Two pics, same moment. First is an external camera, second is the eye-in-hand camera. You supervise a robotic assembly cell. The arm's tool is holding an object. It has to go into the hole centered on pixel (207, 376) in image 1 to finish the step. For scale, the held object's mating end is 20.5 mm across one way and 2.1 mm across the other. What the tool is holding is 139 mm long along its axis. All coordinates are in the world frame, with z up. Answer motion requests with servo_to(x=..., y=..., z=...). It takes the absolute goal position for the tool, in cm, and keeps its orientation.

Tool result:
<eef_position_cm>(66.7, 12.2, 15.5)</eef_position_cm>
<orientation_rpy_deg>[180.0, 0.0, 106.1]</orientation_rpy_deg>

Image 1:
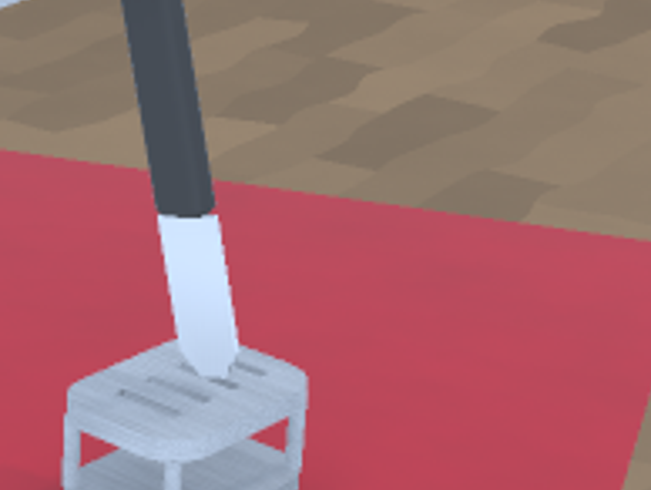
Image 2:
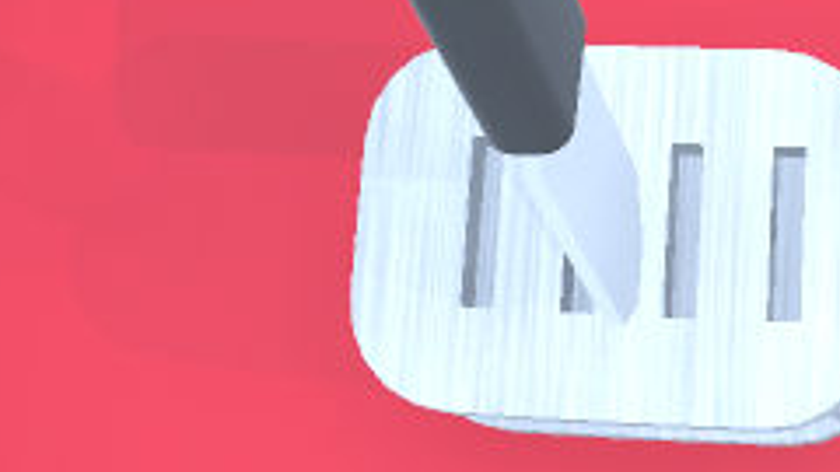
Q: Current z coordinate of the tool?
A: 15.5

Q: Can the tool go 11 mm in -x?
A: servo_to(x=65.6, y=12.2, z=15.5)
